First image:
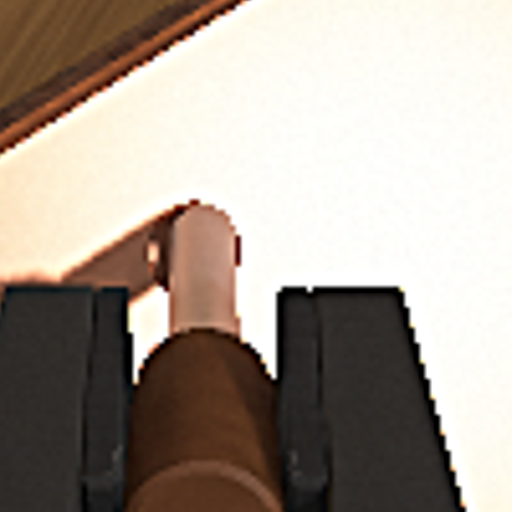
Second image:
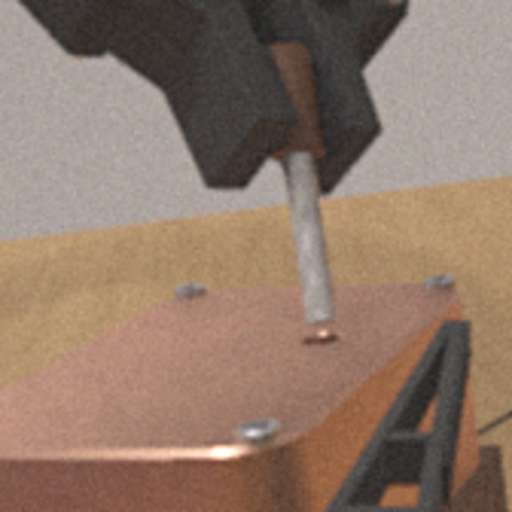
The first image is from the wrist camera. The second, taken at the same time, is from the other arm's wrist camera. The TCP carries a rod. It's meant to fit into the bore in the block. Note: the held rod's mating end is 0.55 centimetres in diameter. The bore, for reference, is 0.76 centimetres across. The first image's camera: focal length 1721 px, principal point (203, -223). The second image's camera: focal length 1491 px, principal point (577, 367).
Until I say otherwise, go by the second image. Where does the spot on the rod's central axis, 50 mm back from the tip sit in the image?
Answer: (282, 54)
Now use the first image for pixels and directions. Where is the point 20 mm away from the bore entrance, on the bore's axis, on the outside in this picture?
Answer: (255, 253)
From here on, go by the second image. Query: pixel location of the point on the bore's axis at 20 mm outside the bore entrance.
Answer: (304, 228)
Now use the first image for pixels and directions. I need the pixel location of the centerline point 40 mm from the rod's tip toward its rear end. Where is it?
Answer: (203, 459)
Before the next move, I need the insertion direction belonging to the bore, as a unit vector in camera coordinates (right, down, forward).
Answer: [-0.24, 0.25, 0.94]
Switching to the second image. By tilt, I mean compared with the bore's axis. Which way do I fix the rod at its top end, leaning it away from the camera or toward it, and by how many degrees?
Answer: Toward the camera, 24°
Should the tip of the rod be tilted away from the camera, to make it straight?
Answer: Yes
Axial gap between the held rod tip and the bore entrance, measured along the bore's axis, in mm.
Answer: 3.1 mm
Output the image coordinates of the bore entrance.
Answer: (320, 338)
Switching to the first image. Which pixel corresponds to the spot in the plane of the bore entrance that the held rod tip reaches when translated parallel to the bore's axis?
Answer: (195, 234)
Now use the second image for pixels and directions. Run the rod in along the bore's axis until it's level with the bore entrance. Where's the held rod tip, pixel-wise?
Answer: (324, 339)
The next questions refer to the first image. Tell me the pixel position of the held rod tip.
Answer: (203, 234)
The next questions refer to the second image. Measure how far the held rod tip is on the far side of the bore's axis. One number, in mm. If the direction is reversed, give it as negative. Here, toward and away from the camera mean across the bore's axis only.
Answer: -1.2
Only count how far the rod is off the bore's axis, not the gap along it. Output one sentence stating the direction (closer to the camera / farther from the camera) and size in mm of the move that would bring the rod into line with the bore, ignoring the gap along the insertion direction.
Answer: Move it 1.2 mm farther from the camera.
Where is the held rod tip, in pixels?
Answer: (322, 322)
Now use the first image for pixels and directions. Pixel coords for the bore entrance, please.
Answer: (194, 251)
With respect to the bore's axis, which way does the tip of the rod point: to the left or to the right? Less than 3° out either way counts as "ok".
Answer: Right
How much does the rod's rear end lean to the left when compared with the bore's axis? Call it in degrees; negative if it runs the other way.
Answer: 13
